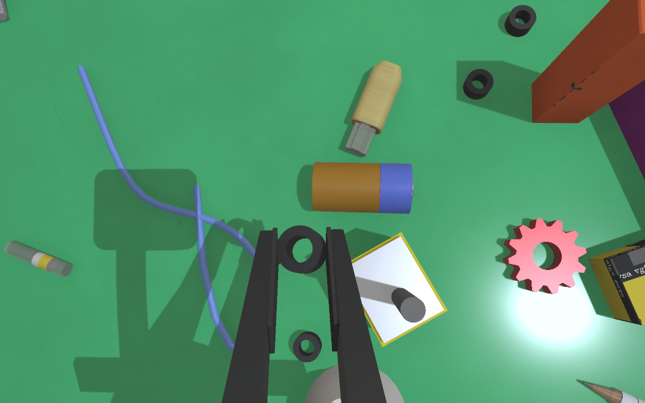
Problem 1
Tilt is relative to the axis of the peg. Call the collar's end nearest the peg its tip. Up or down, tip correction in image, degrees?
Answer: Up 3°

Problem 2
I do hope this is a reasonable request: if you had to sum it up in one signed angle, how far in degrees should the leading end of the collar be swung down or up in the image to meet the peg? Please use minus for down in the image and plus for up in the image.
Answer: +3°

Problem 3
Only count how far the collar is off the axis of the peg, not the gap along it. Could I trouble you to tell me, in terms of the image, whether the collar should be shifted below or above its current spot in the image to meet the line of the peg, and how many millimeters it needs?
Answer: Below, 18 mm

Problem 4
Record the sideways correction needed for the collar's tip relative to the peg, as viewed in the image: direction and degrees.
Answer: Left, 4°

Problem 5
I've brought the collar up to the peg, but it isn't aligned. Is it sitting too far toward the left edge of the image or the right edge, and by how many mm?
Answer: The left edge, 33 mm
